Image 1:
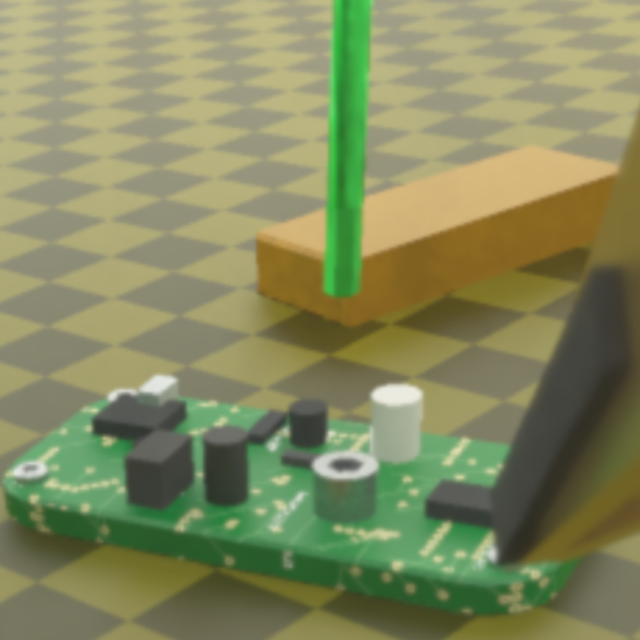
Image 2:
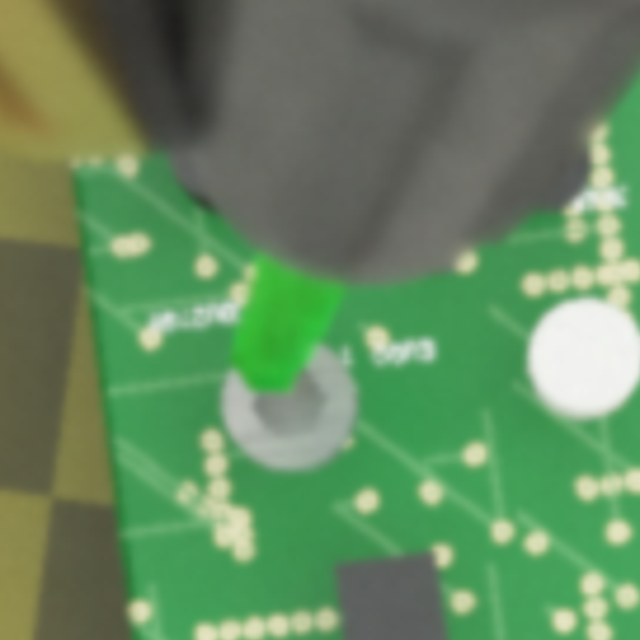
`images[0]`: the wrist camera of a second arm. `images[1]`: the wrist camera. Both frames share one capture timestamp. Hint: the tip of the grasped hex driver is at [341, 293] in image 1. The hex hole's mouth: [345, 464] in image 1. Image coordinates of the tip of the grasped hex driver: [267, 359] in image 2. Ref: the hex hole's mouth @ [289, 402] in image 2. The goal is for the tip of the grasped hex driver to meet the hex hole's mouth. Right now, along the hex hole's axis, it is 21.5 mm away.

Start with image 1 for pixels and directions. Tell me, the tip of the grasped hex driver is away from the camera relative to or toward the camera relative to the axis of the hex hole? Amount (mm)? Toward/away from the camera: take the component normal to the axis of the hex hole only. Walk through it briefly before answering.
Tip at [341, 293], hex hole at [345, 464]
Gap along the axis ≈ 21.5 mm
Pushed straight in, it lands at [339, 463]
Its miss has a component of 1.1 px away from the camera
Scale that way ≈ 3.5 px/mm
Offset = 1.1 / 3.5 = 0.3 mm
Answer: 0.3 mm away

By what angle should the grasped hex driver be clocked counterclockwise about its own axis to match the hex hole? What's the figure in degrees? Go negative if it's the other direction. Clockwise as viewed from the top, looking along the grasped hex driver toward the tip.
4

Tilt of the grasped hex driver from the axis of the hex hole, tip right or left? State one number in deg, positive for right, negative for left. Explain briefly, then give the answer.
Tip at [341, 293]
20 mm back along its center line: [348, 111]
If it were straight, that would be at [344, 115]
The difference has a component of 4.2 px right
At about 9.25 px/mm, that's 4.2 / 9.25 = 0.5 mm
Its top leans asin(0.5 / 20) = 1° that way, so its tip points left
Answer: -1

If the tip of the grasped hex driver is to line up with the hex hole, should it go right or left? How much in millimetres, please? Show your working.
Tip at [341, 293], hex hole at [345, 464]
Gap along the axis ≈ 21.5 mm
Pushed straight in, it lands at [339, 463]
Its miss has a component of 6.2 px left
Scale that way ≈ 8.22 px/mm
Offset = 6.2 / 8.22 = 0.8 mm
Answer: 0.8 mm right

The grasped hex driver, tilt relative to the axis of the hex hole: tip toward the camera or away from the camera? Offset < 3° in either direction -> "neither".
toward
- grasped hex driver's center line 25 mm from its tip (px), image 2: [289, 302]
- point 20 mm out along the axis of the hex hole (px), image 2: [270, 376]
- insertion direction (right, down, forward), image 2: [0.12, 0.04, 0.99]
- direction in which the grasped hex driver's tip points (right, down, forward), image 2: [0.02, 0.07, 1.00]
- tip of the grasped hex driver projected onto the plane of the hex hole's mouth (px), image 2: [287, 388]

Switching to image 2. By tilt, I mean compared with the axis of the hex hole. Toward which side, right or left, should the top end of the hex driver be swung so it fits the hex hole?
left

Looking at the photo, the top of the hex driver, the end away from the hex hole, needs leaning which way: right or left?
left
